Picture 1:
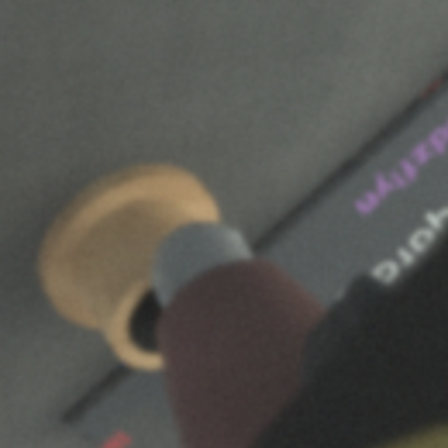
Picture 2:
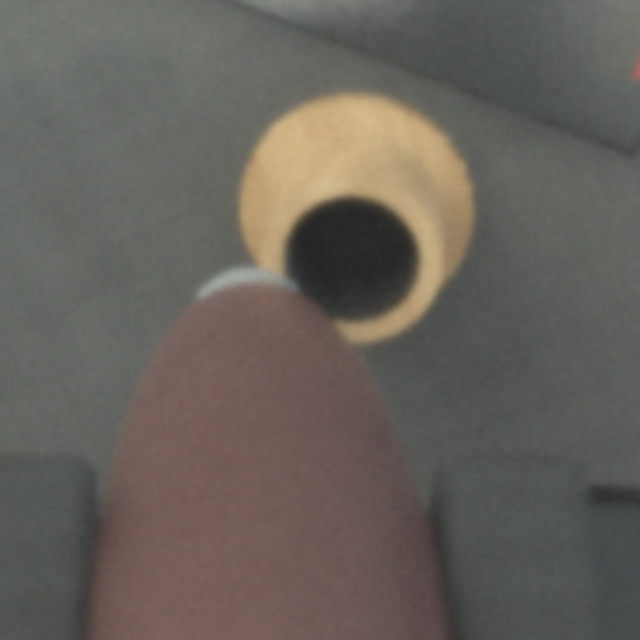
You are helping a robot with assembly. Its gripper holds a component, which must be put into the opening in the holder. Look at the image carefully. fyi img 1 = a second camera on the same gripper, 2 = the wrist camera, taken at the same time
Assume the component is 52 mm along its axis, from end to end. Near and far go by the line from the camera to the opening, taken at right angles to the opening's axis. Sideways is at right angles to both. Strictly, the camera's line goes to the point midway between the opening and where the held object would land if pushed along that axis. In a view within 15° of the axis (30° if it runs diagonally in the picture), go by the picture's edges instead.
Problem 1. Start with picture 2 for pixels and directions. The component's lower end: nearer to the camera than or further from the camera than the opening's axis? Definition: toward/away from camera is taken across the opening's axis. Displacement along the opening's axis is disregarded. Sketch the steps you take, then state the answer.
Picture 2: leading end at (250, 313), opening at (351, 259)
Picture 1: leading end at (190, 249), opening at (176, 312)
Let g be the gap along the axis, d the offset away from picture 2's camera, and s the offset to the right in picture 2
s ≈ -5.6 mm
In picture 2 it looks 3.9 mm out along the axis: 0.41 g + 0.91 d + 0.05 s = 3.9
In picture 1 it looks -3.2 mm out along the axis: 0.76 g - 0.6 d + 0.25 s = -3.2
Solving: g = 0.9 mm, d = 4.2 mm
Final answer: Further
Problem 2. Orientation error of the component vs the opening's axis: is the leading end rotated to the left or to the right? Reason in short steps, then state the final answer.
Leading end at (250, 313)
30 mm back along its center line: (266, 601)
If it were straight, that would be at (194, 593)
The difference has a component of 72.2 px to the right
At about 21.51 px/mm, that's 72.2 / 21.51 = 3.4 mm
Its rear end leans asin(3.4 / 30) = 7° that way, so its leading end points to the left
Final answer: Left
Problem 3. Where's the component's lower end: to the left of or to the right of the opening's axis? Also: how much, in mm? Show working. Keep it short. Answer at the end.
Leading end at (250, 313), opening at (351, 259)
Gap along the axis ≈ 0.9 mm
Pushed straight in, it lands at (251, 307)
Its miss has a component of 92.0 px to the left
Scale that way ≈ 16.38 px/mm
Offset = 92.0 / 16.38 = 5.6 mm
Final answer: Left, 5.6 mm
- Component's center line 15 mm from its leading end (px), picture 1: (271, 396)
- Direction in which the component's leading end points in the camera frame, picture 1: [-0.40, -0.69, 0.60]
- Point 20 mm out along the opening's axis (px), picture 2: (336, 419)
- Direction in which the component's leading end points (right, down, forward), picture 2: [-0.01, -0.27, 0.96]
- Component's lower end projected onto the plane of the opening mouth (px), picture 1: (184, 242)
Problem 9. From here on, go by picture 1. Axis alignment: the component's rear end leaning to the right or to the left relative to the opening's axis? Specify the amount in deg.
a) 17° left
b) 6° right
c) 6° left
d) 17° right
c
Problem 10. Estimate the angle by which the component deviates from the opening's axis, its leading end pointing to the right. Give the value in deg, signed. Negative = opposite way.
6
